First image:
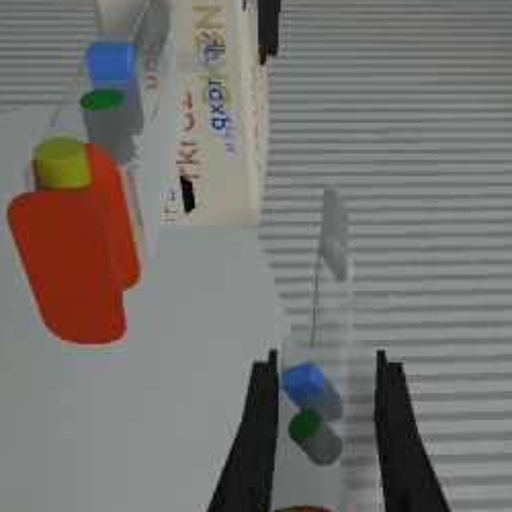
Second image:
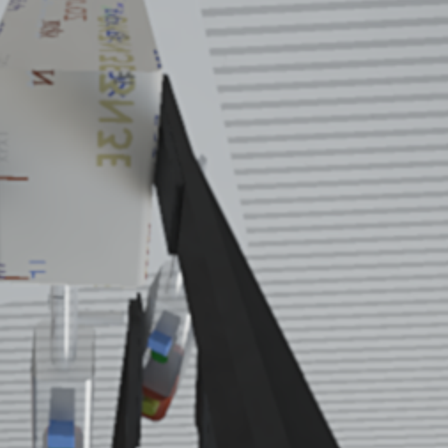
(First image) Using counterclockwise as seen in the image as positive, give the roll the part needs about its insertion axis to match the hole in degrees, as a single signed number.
-25.9

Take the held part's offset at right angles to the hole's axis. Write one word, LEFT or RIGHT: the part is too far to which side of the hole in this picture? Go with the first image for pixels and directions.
RIGHT

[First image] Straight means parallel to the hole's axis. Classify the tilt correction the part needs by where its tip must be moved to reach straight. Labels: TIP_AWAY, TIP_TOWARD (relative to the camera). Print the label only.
TIP_AWAY

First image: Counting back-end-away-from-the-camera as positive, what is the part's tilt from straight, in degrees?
5.9 degrees

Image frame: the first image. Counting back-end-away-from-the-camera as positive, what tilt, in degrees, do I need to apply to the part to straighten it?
-5.9 degrees
